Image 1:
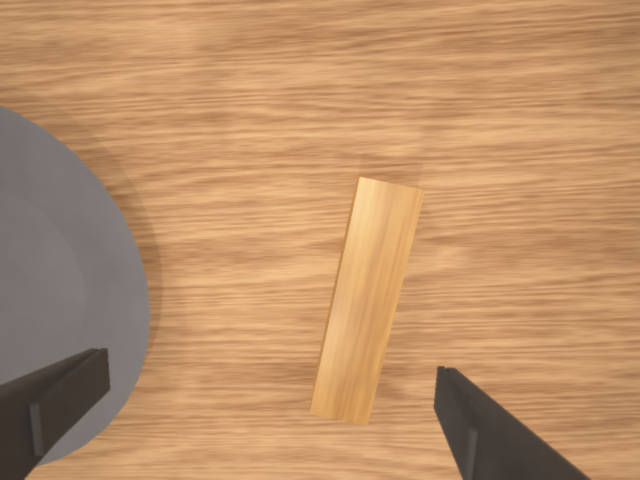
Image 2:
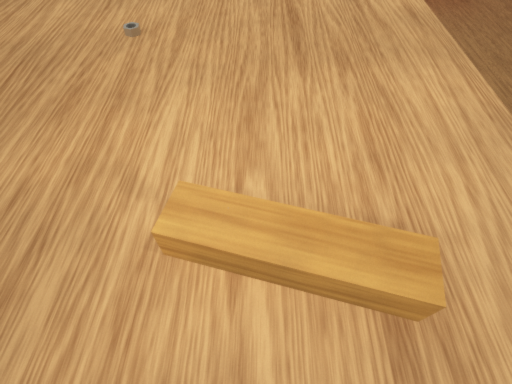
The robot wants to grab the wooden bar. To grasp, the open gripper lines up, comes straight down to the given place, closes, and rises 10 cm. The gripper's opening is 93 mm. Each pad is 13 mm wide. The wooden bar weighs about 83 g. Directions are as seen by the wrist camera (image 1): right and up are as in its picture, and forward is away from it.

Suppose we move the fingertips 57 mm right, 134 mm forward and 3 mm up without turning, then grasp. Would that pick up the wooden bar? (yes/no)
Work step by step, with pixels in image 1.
Open fingertips: [314, 293] and [463, 300]
Their height above the table: 2 mm
Way in: clear.
The fingers overlap it by 25 mm from their tips.
Width at the pads: 36 mm
Once gripped, the pads press on it head-on.
Weight: about 83 g
Center of mass: [362, 300], 1 mm horizontally from the middle of where it's gripped
The pads can hold that.
Answer: yes

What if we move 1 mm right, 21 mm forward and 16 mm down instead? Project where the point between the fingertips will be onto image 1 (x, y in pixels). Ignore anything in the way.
[280, 402]

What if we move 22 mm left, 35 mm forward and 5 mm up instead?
[222, 331]

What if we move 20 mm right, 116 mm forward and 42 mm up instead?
[329, 234]

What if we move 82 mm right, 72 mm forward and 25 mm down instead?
[464, 375]

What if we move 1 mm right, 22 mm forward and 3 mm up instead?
[281, 346]

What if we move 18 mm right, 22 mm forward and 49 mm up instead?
[330, 210]

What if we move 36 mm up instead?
[270, 250]
